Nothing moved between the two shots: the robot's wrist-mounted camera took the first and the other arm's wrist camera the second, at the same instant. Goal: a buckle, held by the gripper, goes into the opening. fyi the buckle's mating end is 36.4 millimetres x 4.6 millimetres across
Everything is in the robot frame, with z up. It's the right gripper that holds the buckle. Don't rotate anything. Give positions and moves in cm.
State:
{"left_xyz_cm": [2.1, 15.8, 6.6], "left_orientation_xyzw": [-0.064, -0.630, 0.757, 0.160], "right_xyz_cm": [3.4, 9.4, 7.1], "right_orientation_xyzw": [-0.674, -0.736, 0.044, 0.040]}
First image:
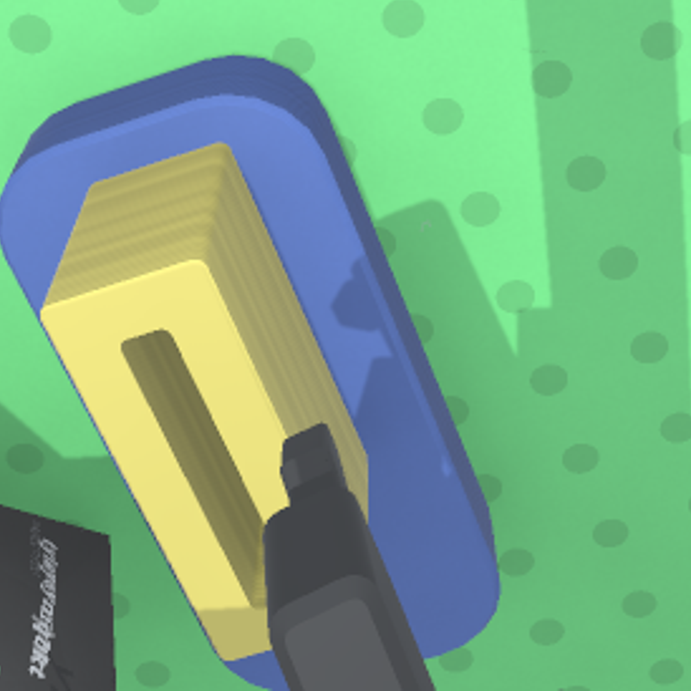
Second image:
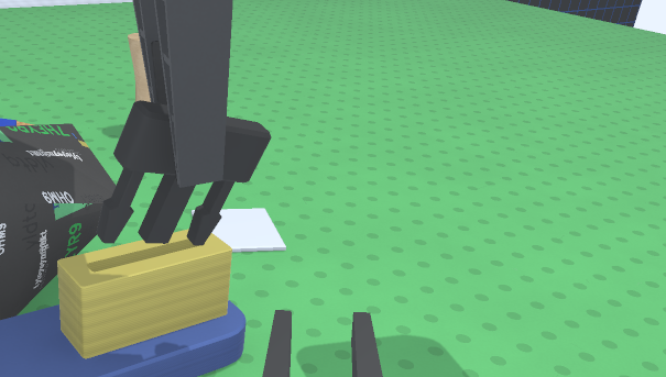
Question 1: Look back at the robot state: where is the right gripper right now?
[3.4, 9.4, 7.1]
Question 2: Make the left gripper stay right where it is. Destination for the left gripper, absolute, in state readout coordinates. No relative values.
[2.1, 15.8, 6.6]
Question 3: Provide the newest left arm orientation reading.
[-0.064, -0.630, 0.757, 0.160]
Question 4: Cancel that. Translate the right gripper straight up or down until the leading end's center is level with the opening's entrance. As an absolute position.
[3.4, 9.4, 5.8]
